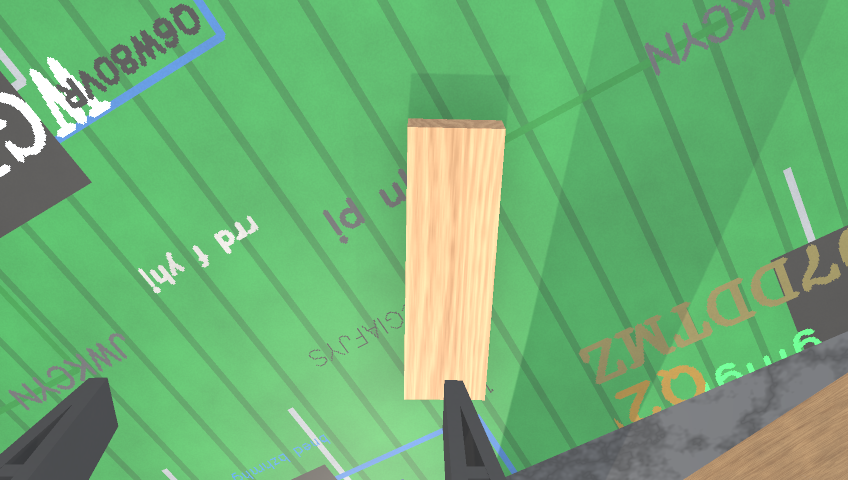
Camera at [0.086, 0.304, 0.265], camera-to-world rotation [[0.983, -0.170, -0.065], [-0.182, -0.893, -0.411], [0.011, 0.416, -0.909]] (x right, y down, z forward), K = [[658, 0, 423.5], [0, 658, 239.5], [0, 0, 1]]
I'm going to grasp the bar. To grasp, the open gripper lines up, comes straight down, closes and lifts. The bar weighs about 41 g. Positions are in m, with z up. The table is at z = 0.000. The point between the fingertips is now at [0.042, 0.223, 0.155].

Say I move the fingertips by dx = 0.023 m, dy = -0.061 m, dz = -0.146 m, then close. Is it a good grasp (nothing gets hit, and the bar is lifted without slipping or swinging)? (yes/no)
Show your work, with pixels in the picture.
Open fingertips: [352, 291] and [505, 293]
Their height above the table: 0.009 m
Way in: clear.
The fingers overlap it by 0.004 m from their tips.
Width at the pads: 0.038 m
Once gripped, the pads press on it head-on.
Weight: about 41 g
Center of mass: [449, 269], 0.010 m horizontally from the middle of where it's gripped
The pads can hold that.
Answer: yes
